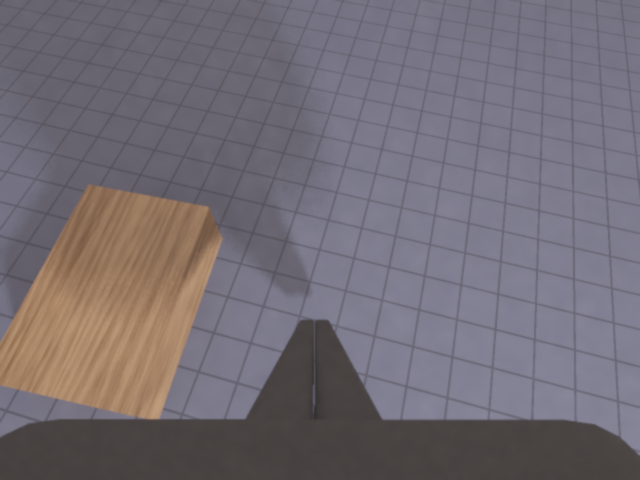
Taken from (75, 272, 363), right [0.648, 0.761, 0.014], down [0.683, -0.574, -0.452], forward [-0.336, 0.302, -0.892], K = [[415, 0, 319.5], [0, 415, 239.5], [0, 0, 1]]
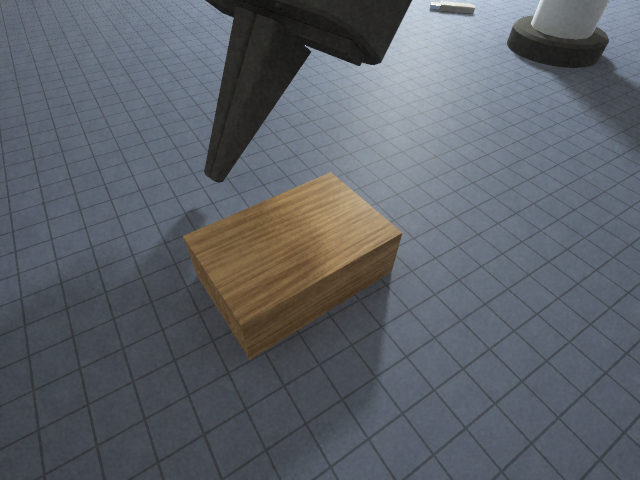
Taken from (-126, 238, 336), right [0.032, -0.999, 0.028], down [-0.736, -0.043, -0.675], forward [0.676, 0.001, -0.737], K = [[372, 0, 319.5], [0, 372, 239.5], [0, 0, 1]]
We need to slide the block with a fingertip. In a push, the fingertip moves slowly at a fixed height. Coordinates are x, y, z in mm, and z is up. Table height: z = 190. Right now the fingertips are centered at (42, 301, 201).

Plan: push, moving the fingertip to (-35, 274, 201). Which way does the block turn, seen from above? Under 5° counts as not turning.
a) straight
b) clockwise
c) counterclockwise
c

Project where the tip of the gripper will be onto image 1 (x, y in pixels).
(155, 232)

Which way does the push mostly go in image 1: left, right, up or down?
left

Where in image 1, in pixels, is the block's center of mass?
(121, 297)

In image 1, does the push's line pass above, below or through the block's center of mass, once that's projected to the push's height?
Above it
